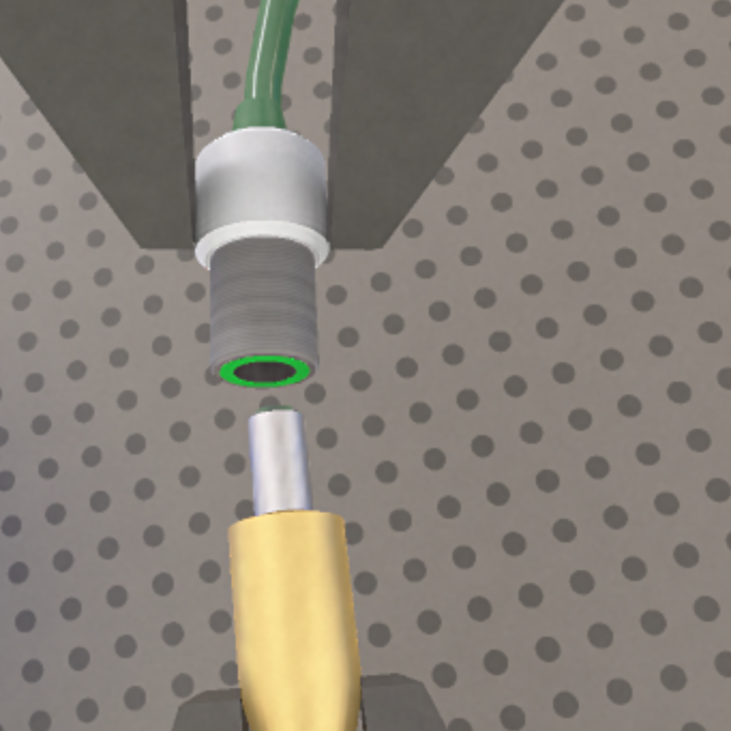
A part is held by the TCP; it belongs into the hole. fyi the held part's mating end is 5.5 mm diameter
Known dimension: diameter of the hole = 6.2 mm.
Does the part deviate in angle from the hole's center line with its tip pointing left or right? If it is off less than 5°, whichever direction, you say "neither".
neither
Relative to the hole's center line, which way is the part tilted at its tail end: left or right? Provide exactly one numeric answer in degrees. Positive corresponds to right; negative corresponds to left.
4
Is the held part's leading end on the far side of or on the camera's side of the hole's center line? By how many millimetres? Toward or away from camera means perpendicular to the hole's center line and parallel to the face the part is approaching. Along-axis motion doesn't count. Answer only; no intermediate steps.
0.8 mm to the far side
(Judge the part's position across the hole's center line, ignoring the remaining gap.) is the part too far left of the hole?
no
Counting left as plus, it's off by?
-0.9 mm
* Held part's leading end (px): [275, 411]
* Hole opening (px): [264, 371]
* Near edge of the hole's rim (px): [264, 360]
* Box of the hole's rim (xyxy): [233, 360, 296, 382]
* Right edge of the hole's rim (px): [296, 371]
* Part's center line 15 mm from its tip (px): [289, 569]
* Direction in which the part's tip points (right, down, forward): [-0.08, -0.91, 0.41]
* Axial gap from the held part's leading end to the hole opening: 3.8 mm
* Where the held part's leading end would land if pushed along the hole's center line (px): [274, 374]
